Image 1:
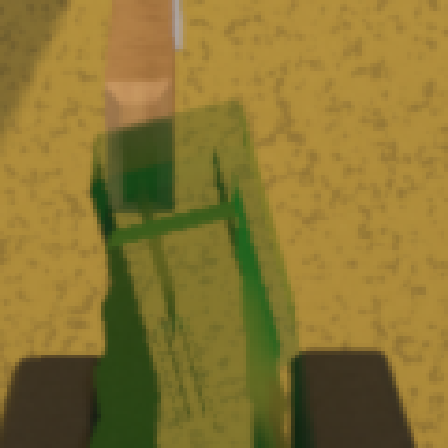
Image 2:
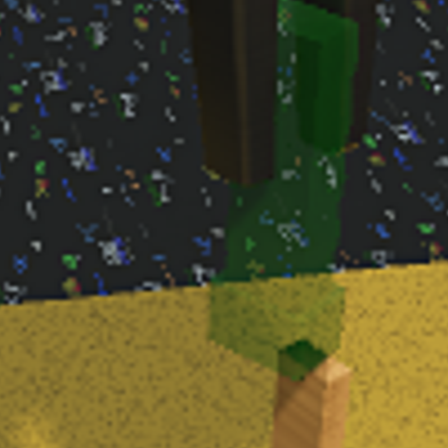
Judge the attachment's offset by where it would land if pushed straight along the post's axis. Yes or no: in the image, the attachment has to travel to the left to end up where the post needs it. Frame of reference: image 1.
Yes
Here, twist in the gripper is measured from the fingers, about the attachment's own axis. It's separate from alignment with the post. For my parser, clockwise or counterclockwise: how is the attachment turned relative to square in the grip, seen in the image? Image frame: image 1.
counterclockwise
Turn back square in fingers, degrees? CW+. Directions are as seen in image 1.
+13.1°
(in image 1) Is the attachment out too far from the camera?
Yes
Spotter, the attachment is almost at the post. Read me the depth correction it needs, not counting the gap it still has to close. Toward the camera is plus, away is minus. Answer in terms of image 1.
+5.4 mm
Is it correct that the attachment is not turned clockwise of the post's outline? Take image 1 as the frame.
Yes
